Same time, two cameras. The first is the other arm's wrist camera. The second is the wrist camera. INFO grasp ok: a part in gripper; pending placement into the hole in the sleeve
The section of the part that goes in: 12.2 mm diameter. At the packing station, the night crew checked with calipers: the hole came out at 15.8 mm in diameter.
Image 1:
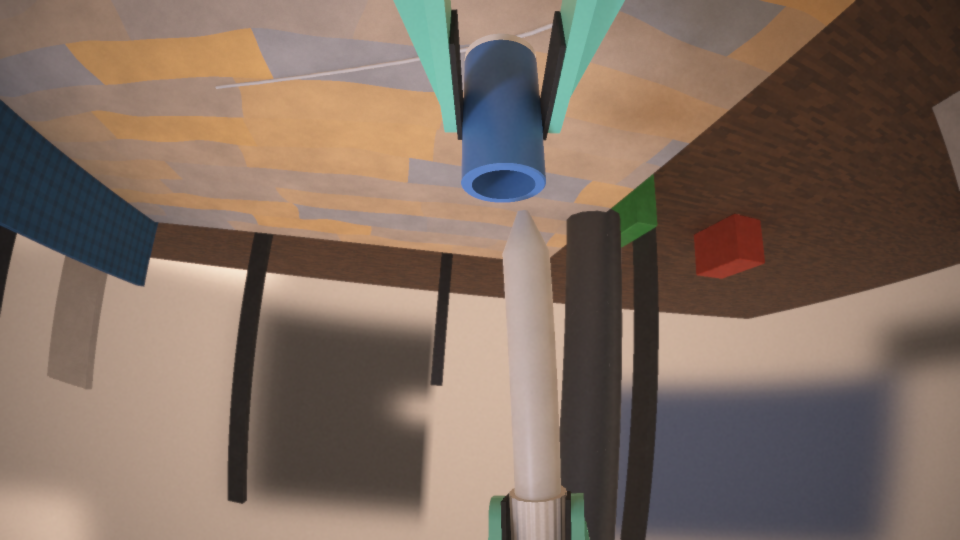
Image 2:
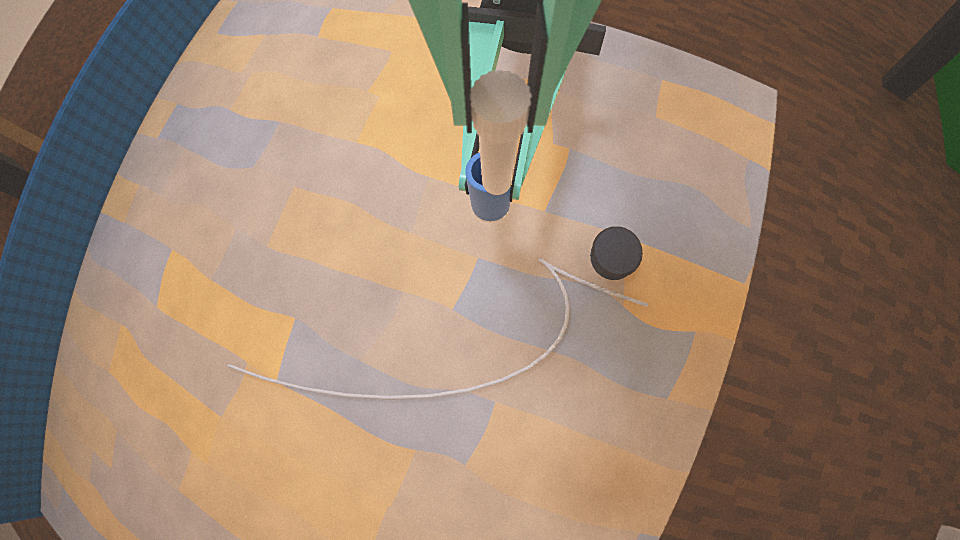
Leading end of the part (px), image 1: (523, 211)
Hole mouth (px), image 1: (503, 185)
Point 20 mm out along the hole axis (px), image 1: (505, 262)
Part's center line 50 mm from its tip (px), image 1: (534, 403)
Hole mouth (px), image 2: (488, 170)
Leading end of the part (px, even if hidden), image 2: (496, 187)
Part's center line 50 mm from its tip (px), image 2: (498, 148)
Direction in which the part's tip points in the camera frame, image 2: [0.01, 0.08, 1.00]
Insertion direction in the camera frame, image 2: [0.04, 0.22, 0.97]
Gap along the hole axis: 3 mm
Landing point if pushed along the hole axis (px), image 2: (496, 190)
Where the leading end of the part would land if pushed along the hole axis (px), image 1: (522, 201)
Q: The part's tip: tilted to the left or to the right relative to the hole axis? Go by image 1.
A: Left
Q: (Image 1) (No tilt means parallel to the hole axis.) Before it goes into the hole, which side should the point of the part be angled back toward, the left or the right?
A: It should be angled back toward the right.
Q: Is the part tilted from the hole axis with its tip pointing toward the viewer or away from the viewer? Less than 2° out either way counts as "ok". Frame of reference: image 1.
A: Toward
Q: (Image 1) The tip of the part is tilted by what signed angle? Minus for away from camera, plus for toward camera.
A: +8°
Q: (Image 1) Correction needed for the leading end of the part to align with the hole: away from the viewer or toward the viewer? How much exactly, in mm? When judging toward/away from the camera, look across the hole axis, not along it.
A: Toward, 9 mm
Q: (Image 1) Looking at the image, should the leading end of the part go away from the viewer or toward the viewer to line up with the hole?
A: Toward
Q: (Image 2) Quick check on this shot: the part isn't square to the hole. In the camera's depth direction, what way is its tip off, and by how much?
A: Away from the camera, 9°
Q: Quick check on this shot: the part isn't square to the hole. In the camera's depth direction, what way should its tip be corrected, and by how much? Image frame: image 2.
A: Toward the camera, 9°
